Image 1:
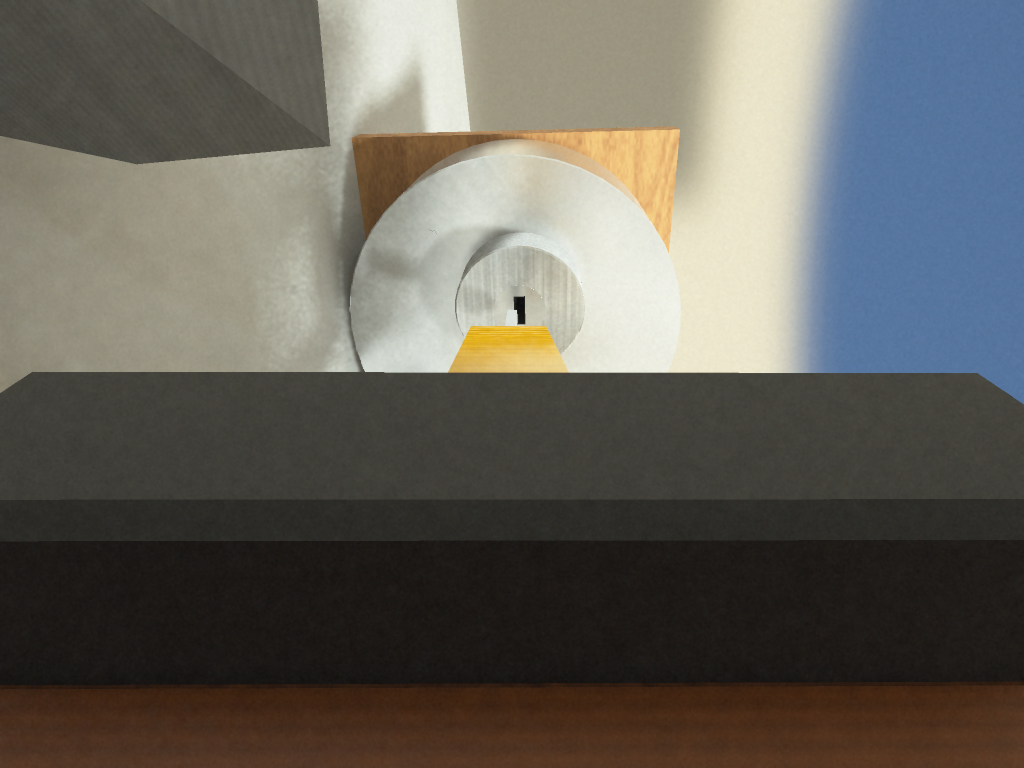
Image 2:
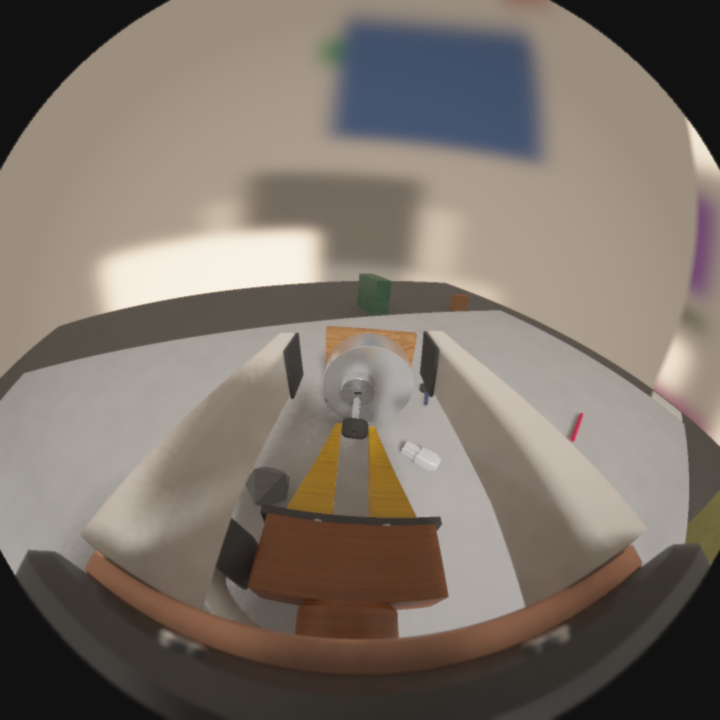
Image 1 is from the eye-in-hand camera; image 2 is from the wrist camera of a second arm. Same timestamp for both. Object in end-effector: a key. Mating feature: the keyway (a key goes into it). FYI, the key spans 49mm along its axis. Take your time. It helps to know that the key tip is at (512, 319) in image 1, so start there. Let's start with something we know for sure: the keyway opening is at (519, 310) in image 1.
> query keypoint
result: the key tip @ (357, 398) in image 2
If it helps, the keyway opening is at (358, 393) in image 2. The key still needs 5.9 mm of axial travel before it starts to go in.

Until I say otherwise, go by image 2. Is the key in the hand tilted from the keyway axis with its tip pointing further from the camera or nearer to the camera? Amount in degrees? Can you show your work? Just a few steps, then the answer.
If it were straight, the key would be seen about 37° from end-on
It's seen about 37° from end-on
Its rear end leans 37 - 37 = 0°
So: 0°
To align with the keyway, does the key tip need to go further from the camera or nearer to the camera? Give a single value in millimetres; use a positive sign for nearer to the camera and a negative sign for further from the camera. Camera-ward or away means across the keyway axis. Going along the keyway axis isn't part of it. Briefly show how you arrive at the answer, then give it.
Image 2: tip at (357, 398), keyway at (358, 393)
Image 1: tip at (512, 319), keyway at (519, 310)
Let g be the gap along the axis, d the offset away from image 2's camera, and s the offset to the right in image 2
s ≈ -0.2 mm
In image 2 it looks 4.6 mm out along the axis: 0.59 g + 0.81 d = 4.6
In image 1 it looks -1.4 mm across the axis (right is positive): -0.99 d + 0.15 s = -1.4
Solving: g = 5.9 mm, d = 1.4 mm
So: 1.4
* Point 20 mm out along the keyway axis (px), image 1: (516, 344)
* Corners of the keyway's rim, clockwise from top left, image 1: (513, 296), (524, 296), (525, 324), (514, 324)
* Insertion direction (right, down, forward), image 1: [0.04, -0.47, 0.88]
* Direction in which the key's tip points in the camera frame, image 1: [0.04, -0.44, 0.90]
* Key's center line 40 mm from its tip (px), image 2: (354, 429)
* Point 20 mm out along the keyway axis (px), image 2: (357, 407)
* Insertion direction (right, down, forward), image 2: [0.01, -0.48, 0.88]
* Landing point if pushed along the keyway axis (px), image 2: (357, 394)
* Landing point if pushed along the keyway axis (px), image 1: (513, 310)
